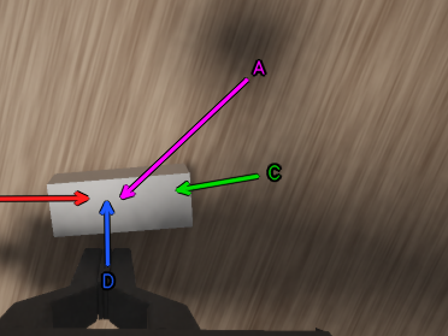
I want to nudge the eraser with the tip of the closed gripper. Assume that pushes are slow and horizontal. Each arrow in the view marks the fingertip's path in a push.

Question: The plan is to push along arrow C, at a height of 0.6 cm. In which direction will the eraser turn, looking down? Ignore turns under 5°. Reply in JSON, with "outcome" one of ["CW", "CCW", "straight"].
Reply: {"outcome": "straight"}
